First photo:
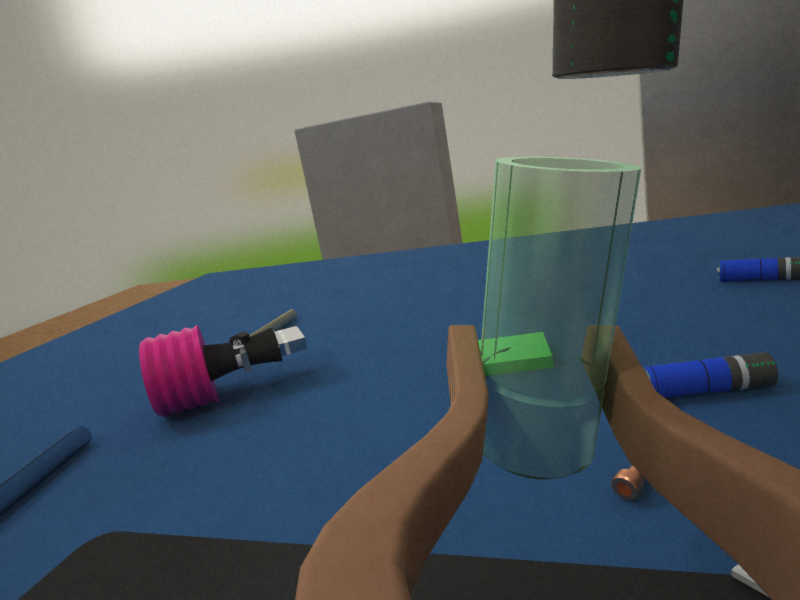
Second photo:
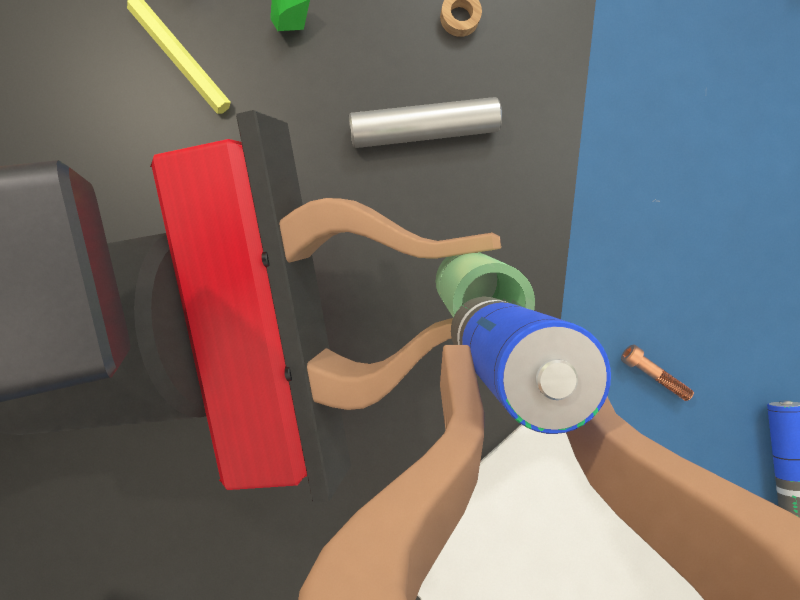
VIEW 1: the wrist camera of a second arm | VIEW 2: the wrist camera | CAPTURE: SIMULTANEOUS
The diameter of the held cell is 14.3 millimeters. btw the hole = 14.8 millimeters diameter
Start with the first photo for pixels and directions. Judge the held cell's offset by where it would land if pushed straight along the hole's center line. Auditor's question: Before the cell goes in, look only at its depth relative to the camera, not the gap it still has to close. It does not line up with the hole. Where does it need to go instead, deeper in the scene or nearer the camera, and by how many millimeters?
Deeper in the scene, 3.6 mm
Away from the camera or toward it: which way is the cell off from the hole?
toward
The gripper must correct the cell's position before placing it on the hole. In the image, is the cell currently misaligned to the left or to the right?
To the right
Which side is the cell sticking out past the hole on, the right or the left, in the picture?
right
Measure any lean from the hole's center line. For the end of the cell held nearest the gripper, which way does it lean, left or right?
left
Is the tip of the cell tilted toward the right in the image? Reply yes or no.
yes
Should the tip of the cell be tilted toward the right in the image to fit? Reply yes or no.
no
